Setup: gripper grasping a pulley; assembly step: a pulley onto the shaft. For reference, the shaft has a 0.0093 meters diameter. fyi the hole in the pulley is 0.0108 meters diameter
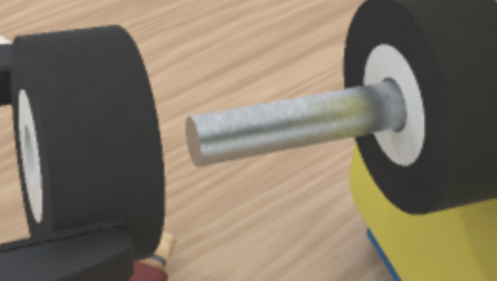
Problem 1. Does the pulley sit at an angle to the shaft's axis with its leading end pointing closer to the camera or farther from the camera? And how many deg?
farther, 1 degree
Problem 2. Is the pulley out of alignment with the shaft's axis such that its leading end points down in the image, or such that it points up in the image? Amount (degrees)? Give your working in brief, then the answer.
Leading end at [132, 139]
10 mm back along its center line: [78, 147]
If it were straight, that would be at [78, 149]
The difference has a component of 1.4 px up in the image
At about 5.63 px/mm, that's 1.4 / 5.63 = 0.2 mm
Its back end leans asin(0.2 / 10) = 1° that way, so its leading end points down in the image
=> down, 1 degree
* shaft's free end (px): [193, 141]
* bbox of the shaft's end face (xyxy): [185, 116, 201, 167]
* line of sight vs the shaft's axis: 75 degrees
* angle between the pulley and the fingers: 3 degrees
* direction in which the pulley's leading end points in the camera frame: [0.94, -0.10, 0.32]
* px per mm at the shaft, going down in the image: 5.6
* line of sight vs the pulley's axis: 77 degrees
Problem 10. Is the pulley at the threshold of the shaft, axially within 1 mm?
no
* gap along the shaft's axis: 9.8 mm
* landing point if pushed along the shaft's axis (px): [184, 130]
